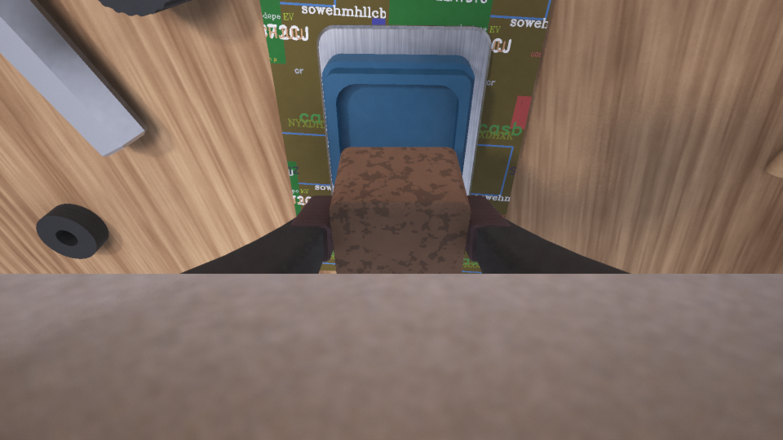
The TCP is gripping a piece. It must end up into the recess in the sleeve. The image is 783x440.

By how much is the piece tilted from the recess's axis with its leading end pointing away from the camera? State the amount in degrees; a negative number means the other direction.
-2
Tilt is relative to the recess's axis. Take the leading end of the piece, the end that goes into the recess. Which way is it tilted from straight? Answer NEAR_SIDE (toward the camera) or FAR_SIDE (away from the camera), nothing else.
NEAR_SIDE
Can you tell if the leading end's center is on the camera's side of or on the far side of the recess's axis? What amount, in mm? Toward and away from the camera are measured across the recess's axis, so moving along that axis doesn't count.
4.9 mm to the far side
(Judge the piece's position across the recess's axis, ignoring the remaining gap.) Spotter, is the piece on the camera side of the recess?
No
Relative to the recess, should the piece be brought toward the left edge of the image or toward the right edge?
It should be brought toward the left edge.
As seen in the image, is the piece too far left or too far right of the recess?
Too far right
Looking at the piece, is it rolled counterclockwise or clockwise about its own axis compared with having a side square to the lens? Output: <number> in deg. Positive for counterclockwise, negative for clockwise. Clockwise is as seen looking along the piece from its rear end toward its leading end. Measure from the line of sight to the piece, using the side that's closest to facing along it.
-1
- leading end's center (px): (398, 195)
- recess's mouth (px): (396, 142)
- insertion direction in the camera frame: [0.03, -0.60, 0.80]
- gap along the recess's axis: 27.1 mm
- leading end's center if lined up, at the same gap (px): (394, 181)
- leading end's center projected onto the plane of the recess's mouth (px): (399, 155)
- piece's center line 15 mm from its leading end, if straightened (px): (397, 224)
